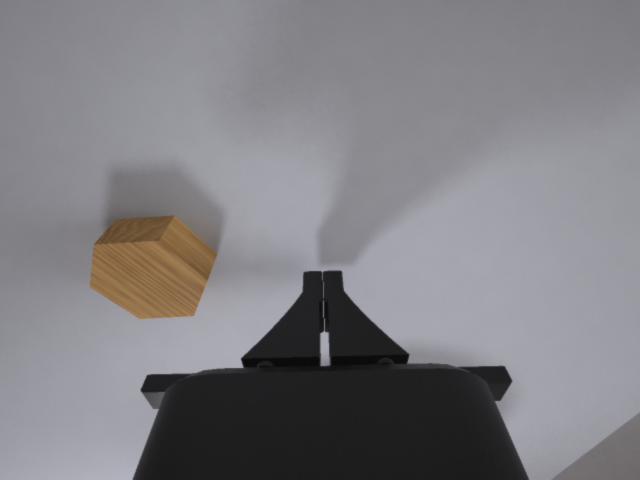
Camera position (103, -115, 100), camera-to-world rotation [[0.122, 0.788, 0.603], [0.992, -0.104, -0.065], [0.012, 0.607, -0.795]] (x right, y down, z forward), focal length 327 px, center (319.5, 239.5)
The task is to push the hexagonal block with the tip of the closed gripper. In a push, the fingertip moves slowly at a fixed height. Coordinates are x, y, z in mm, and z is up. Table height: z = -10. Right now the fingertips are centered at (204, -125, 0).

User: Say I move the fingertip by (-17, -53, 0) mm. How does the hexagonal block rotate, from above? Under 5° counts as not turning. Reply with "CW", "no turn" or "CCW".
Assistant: CCW
